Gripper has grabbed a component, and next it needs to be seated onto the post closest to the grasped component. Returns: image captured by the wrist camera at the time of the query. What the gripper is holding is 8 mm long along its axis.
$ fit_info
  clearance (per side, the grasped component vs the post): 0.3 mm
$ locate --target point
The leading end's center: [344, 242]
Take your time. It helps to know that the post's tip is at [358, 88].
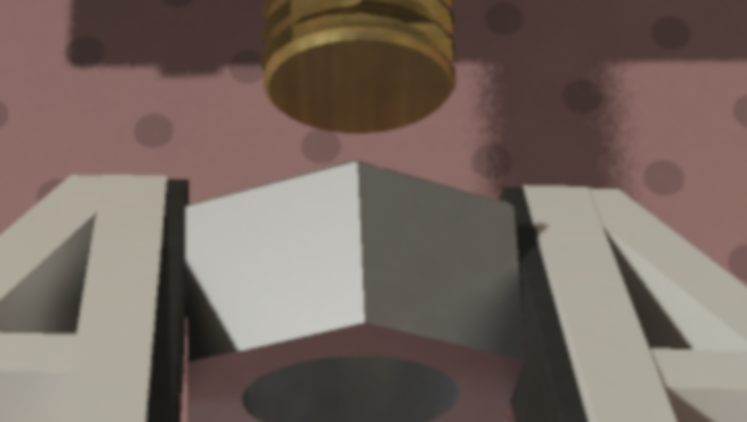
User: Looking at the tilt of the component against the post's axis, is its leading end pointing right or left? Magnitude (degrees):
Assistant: left, 2°
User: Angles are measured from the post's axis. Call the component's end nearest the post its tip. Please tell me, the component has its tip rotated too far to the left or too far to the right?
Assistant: Too far to the left.
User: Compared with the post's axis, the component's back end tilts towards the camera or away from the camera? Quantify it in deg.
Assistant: away, 1°
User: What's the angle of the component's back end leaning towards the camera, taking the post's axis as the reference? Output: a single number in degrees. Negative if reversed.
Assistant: -1
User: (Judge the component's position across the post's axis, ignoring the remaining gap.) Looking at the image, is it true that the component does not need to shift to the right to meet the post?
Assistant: No
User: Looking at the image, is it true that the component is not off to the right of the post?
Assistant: Yes
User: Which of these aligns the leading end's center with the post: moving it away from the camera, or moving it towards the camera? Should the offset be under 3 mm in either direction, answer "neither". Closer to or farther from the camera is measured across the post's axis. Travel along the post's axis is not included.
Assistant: towards
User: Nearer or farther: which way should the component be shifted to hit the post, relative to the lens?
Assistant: Nearer
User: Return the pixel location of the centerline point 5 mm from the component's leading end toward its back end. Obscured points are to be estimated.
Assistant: [347, 332]
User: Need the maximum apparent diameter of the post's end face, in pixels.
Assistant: 191 px
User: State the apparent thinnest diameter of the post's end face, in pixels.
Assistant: 99 px
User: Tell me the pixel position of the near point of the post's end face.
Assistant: [358, 36]
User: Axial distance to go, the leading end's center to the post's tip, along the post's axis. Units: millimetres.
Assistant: 6 mm
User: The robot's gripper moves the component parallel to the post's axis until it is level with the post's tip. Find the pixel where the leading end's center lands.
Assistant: [343, 140]
